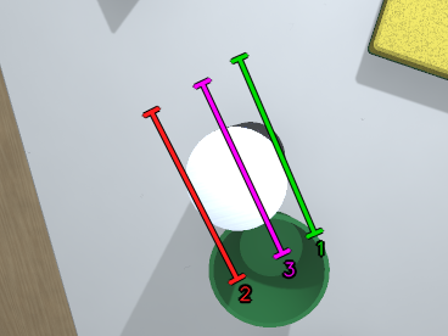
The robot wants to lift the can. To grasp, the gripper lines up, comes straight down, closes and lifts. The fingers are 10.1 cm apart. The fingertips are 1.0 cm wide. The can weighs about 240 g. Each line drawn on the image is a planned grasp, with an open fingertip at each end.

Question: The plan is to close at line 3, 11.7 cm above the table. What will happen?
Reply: It's held firmly, and lifts cleanly.
